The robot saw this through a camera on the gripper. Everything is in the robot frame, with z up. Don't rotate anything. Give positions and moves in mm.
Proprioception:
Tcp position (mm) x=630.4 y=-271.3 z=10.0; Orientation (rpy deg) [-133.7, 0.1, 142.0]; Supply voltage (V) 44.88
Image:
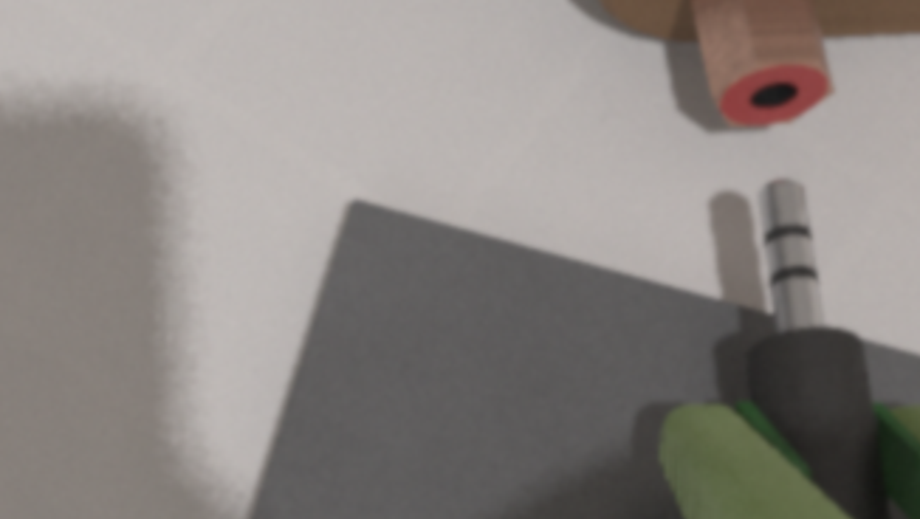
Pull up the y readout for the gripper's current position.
-271.3 mm
